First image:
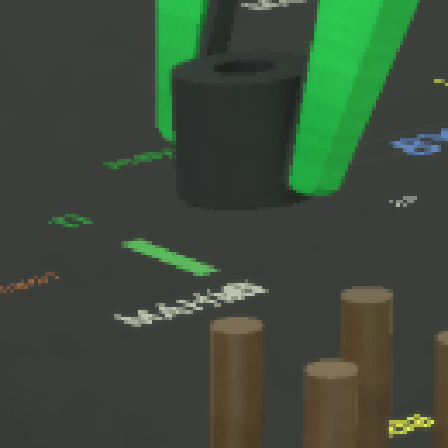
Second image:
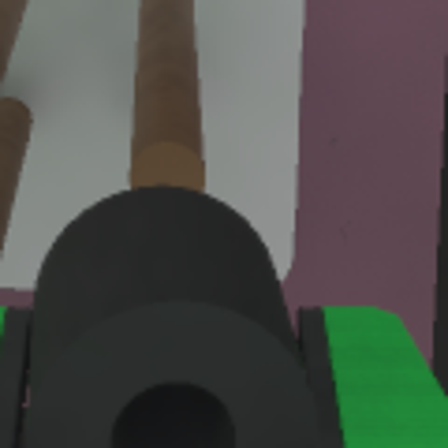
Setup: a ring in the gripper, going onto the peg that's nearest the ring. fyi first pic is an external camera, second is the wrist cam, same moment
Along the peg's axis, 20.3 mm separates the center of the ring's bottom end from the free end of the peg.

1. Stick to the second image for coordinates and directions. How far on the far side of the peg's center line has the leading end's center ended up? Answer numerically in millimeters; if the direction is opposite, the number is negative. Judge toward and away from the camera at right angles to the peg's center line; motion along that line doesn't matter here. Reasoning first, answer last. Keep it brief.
The second image: leading end at (156, 303), peg at (167, 179)
The first image: leading end at (249, 192), peg at (237, 325)
Let g be the gap along the axis, d the offset away from the second image's camera, and s the offset to the right in the second image
s ≈ -1.0 mm
In the second image it looks 10.1 mm out along the axis: 0.43 g + 0.9 d + 0.01 s = 10.1
In the first image it looks 19.3 mm out along the axis: 0.95 g + 0.19 d + 0.26 s = 19.3
Solving: g = 20.3 mm, d = 1.5 mm
So: 1.5
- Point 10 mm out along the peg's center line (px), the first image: (237, 260)
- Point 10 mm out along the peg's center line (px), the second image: (167, 228)
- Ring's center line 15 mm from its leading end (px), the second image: (169, 414)
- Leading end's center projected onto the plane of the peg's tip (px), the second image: (157, 192)
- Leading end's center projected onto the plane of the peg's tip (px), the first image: (248, 325)

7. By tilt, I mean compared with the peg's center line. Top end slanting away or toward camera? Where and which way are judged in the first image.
away

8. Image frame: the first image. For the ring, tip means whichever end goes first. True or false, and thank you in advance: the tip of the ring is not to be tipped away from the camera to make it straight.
False

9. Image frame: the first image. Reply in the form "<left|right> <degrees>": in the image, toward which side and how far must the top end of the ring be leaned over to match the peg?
right 3

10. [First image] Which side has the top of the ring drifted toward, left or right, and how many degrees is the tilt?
Left, 3°
